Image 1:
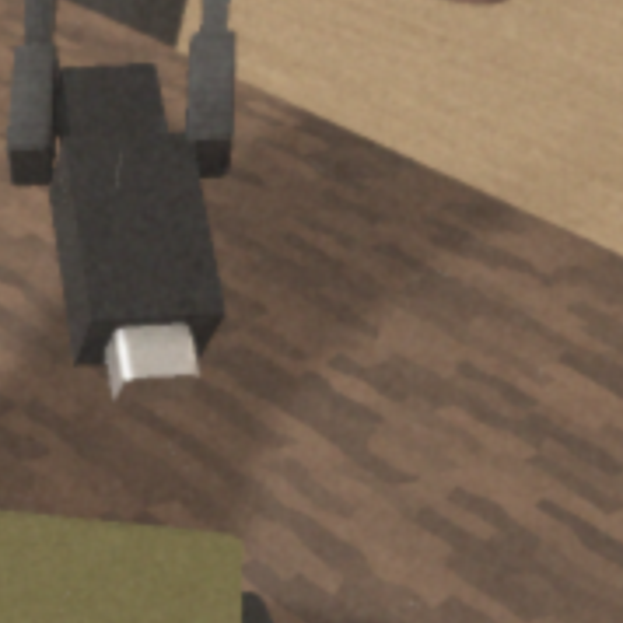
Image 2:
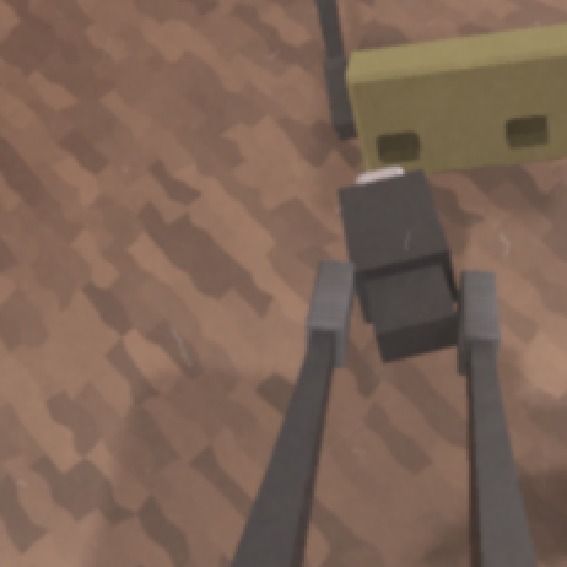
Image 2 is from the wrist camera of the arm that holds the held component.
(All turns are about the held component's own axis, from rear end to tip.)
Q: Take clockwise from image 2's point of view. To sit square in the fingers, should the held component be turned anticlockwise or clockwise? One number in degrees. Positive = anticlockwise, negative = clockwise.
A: -14
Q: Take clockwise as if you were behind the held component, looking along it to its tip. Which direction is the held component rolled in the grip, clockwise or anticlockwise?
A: anticlockwise
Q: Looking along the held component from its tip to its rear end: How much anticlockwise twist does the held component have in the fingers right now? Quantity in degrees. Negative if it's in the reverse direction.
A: -14
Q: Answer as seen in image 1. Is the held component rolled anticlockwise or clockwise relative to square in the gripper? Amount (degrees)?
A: clockwise, 14°
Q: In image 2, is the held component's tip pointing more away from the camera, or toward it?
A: away
